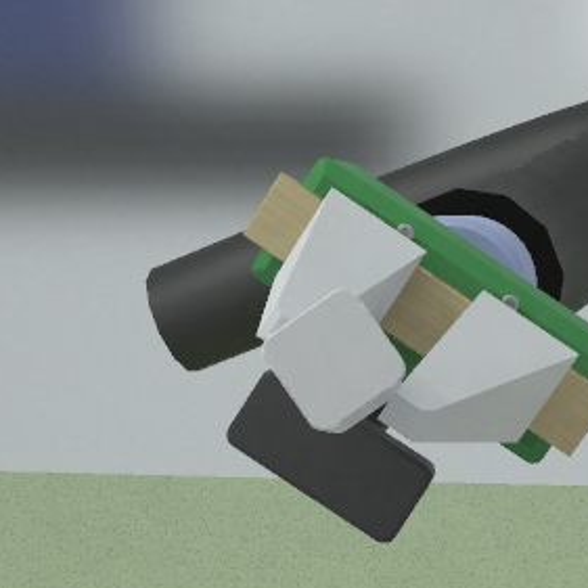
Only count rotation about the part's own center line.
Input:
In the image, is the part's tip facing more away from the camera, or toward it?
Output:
Toward
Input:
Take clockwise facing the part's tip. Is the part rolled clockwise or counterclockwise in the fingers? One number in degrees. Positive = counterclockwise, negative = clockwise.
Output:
-21
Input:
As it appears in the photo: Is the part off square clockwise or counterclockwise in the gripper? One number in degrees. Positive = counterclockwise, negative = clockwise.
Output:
-21
